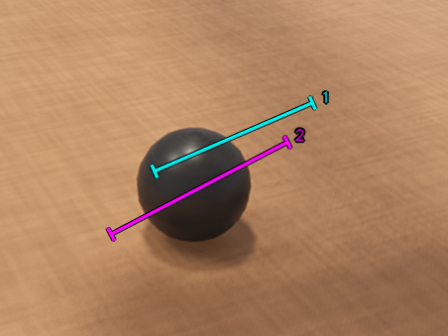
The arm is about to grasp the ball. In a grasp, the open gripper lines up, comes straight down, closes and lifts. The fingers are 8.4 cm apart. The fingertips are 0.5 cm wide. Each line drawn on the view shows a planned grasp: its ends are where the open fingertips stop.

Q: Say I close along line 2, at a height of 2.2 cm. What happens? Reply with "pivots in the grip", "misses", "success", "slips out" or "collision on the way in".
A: success
